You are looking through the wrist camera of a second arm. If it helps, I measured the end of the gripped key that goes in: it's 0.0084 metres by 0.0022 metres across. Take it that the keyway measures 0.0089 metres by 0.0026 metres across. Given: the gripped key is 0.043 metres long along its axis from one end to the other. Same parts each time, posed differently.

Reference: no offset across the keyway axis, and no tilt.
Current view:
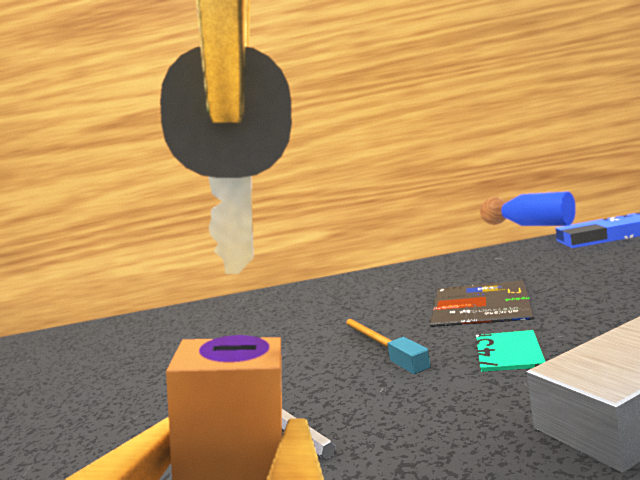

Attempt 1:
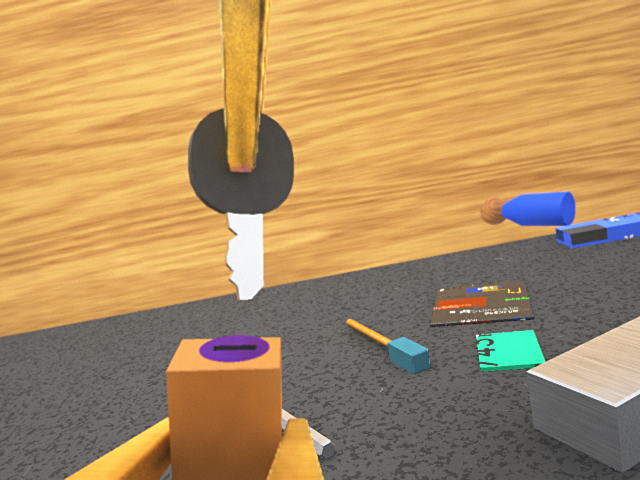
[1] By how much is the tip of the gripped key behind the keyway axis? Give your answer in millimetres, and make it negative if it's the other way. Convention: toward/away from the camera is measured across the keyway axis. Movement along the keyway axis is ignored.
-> 10.6

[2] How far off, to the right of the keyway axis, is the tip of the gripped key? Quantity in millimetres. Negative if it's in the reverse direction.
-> 2.3

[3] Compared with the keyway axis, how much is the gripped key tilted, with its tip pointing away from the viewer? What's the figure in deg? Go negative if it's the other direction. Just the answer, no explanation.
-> -16.1

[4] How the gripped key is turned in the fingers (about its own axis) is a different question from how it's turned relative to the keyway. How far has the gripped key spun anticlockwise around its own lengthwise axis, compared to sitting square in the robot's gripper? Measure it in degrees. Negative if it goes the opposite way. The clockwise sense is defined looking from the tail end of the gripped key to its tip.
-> 22.5
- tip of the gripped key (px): (244, 299)
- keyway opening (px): (234, 348)
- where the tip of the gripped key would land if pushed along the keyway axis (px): (244, 329)

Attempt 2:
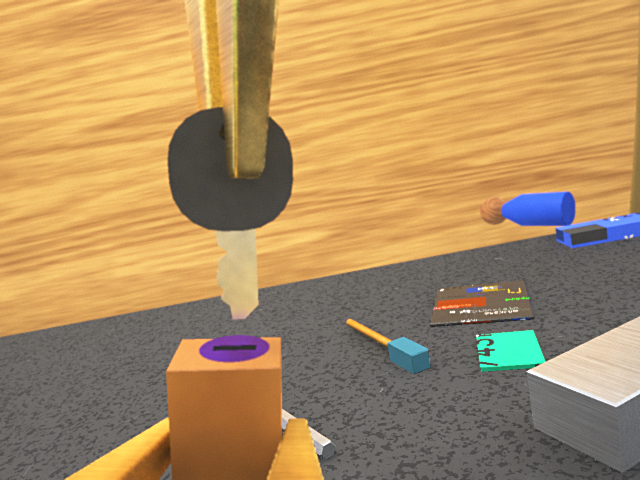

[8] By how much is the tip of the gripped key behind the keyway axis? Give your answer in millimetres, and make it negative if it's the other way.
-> 4.1

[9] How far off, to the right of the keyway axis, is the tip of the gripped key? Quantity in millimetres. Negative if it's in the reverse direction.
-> 1.1

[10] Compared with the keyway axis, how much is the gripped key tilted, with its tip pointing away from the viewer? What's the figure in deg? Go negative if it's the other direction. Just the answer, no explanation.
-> 1.7

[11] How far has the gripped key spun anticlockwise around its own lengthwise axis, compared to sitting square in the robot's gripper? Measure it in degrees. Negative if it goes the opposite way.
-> -24.9
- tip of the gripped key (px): (238, 317)
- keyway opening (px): (234, 348)
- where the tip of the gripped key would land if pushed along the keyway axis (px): (239, 340)

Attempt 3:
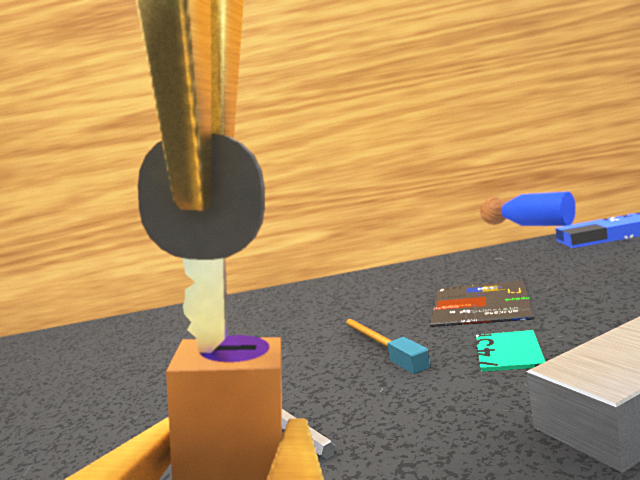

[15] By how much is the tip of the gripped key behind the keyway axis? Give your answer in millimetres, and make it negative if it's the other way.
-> -0.8

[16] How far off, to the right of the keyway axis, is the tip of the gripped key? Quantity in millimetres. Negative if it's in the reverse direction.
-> -5.7

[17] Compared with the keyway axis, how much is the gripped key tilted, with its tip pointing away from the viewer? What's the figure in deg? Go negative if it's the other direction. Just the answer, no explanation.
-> -2.2

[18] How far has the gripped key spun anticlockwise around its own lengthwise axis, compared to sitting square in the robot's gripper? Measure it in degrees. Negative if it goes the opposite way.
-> 7.9
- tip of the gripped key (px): (206, 350)
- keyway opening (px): (234, 348)
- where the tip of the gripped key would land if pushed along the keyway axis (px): (206, 351)
